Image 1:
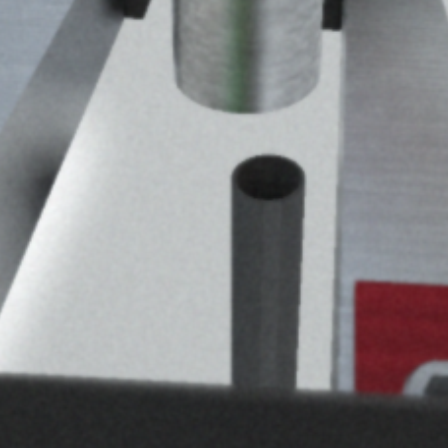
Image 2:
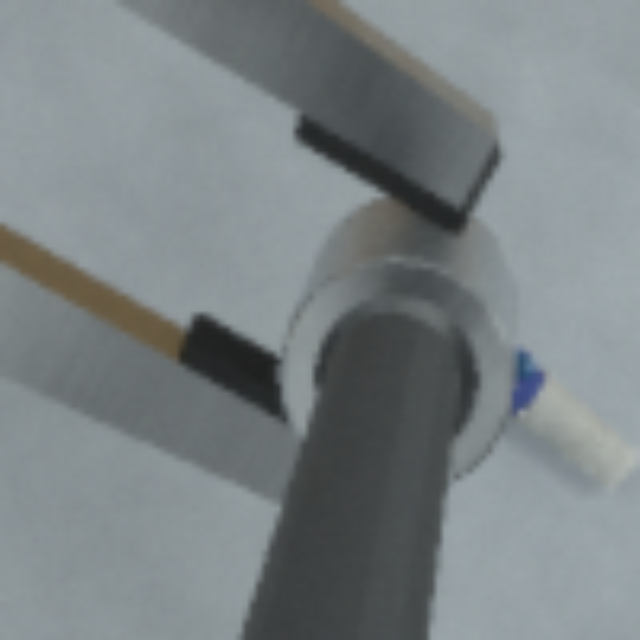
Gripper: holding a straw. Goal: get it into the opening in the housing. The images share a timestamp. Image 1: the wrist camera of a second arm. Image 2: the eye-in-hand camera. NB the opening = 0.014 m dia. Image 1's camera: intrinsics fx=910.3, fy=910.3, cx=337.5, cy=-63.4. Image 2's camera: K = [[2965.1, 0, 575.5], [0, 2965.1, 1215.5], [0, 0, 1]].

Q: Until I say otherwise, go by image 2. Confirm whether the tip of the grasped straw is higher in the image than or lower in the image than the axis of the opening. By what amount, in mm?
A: Higher, 3 mm
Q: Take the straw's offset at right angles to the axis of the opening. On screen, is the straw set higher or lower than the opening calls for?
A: higher
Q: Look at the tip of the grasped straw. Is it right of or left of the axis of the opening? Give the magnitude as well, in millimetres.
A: Right, 1 mm
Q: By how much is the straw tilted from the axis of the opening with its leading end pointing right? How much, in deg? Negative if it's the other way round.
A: 0
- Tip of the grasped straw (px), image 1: (268, 177)
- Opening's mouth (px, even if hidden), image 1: (247, 72)
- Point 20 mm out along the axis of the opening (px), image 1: (246, 189)
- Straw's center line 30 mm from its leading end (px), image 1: (264, 330)
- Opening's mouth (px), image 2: (396, 379)
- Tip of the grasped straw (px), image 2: (392, 380)
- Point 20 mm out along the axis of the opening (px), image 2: (385, 434)
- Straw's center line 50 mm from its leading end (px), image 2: (356, 549)
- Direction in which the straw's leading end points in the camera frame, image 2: [-0.01, -0.47, 0.88]
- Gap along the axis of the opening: 17 mm
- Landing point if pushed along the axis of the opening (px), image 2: (402, 338)
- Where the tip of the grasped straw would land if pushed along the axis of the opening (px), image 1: (270, 79)
